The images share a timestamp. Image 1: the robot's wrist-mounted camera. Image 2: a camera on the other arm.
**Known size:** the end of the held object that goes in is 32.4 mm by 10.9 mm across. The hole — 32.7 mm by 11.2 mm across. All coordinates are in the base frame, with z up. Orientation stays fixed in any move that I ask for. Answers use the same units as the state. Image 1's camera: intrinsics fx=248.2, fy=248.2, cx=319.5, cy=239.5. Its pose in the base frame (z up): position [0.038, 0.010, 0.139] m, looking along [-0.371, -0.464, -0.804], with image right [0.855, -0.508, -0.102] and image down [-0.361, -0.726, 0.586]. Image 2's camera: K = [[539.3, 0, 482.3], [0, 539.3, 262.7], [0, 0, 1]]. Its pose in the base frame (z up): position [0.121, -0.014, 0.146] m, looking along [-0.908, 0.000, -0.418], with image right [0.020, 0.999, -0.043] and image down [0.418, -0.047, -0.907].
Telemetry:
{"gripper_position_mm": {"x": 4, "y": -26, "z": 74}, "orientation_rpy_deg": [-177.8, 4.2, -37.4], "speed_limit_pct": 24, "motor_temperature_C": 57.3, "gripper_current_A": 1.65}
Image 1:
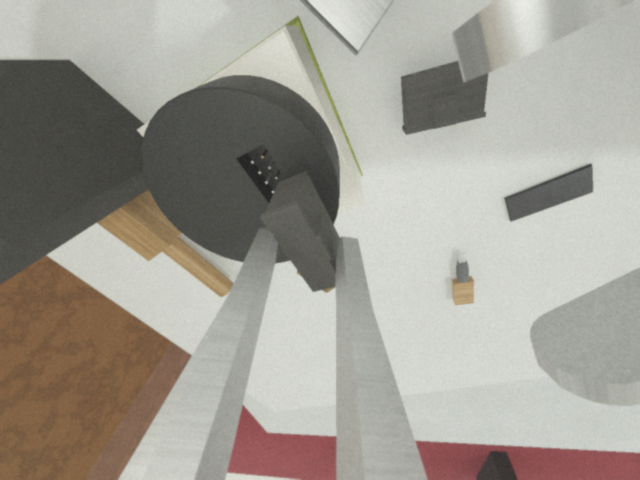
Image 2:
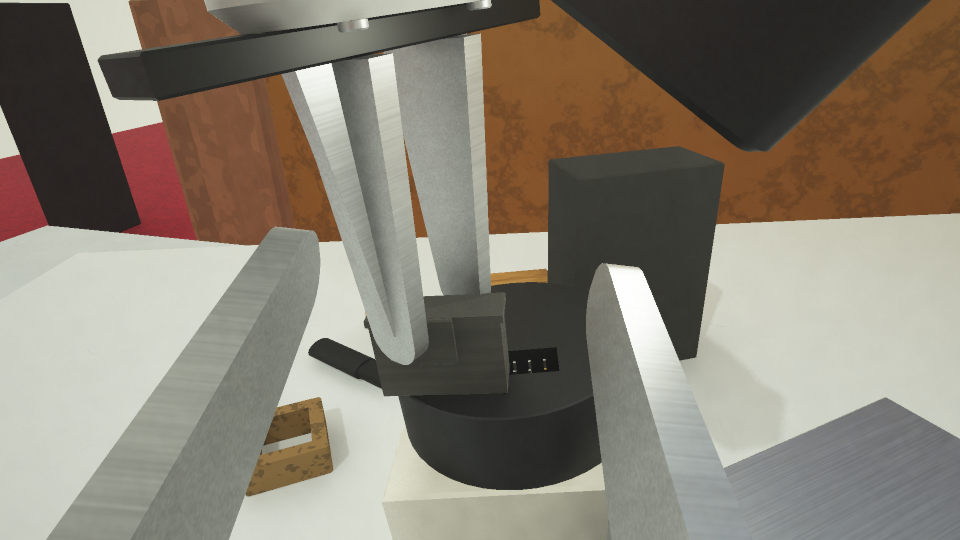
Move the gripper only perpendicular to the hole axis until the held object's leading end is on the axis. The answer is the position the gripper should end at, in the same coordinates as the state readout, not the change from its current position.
{"x": -3, "y": -12, "z": 75}
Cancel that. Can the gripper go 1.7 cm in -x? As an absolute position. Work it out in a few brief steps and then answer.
Now at {"x": 4, "y": -26, "z": 74}
Move by {"x": -17, "y": 0, "z": 0}
x: 4 - 17 = -13
y: -26 + 0 = -26
z: 74 + 0 = 74
So: {"x": -13, "y": -26, "z": 74}
